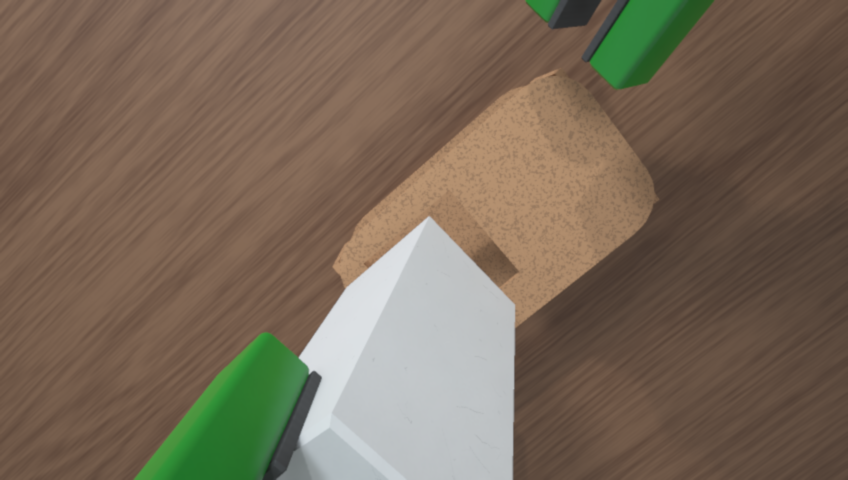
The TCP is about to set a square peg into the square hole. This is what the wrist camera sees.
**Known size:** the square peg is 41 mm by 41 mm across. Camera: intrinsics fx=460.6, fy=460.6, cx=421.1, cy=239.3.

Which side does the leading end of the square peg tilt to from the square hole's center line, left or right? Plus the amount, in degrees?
Right, 14.5 degrees
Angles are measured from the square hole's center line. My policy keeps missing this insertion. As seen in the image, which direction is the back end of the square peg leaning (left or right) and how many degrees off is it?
Left, 14.5 degrees
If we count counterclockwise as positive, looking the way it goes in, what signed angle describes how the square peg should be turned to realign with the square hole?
-2.9°
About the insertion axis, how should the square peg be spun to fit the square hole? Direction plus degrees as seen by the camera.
CW 2.9°
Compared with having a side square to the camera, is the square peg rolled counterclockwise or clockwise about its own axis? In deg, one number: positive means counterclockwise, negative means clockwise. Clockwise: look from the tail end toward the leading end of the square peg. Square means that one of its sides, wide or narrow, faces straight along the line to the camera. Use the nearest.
-29.1
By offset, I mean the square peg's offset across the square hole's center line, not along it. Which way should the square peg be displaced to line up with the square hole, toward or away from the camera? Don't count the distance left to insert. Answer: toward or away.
toward
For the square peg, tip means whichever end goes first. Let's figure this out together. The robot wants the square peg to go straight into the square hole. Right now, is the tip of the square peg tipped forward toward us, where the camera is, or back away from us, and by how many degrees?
Forward toward us, 8.0 degrees.
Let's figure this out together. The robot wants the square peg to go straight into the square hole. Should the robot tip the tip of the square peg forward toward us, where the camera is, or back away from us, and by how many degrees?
Back away from us, 8.0 degrees.
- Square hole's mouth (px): (442,268)
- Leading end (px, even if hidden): (428,294)
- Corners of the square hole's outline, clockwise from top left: (363,263), (449,189), (520,273), (436,341)
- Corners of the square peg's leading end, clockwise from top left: (352,286), (429,219), (509,302), (428,358)
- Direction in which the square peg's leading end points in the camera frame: [0.19, -0.40, 0.90]
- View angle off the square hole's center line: 17.4 degrees
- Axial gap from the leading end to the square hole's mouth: 14.0 mm
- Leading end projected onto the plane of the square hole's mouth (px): (427,281)
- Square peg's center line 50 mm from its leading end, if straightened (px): (438,366)
